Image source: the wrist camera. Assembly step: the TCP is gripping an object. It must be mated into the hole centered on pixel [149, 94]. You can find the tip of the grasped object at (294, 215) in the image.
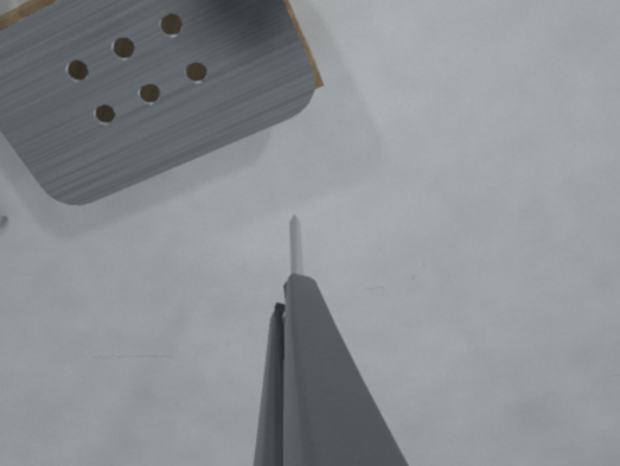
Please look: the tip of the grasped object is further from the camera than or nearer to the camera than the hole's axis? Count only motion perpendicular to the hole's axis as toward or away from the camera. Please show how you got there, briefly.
Leading end at (294, 215), hole at (149, 94)
Gap along the axis ≈ 42.0 mm
Pushed straight in, it lands at (281, 133)
Its miss has a component of 35.3 px further from the camera
Scale that way ≈ 3.24 px/mm
Offset = 35.3 / 3.24 = 10.9 mm
=> further

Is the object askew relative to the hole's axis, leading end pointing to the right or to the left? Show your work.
Leading end at (294, 215)
20 mm back along its center line: (296, 264)
If it were straight, that would be at (303, 269)
The difference has a component of 6.9 px to the left
At about 4.91 px/mm, that's 6.9 / 4.91 = 1.4 mm
Its rear end leans asin(1.4 / 20) = 4° that way, so its leading end points to the right
=> right

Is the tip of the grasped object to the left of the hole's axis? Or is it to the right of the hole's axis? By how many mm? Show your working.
Leading end at (294, 215), hole at (149, 94)
Gap along the axis ≈ 42.0 mm
Pushed straight in, it lands at (281, 133)
Its miss has a component of 133.0 px to the right
Scale that way ≈ 3.55 px/mm
Offset = 133.0 / 3.55 = 37.5 mm
=> right, 37.5 mm

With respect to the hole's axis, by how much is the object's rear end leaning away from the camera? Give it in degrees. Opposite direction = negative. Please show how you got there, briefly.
If it were straight, the object would be seen about 34° from end-on
It's seen about 30° from end-on
Its rear end leans 34 - 30 = 4° nearer to the camera, so its leading end points further from the camera
=> -4
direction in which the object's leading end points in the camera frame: [0.10, -0.46, 0.88]
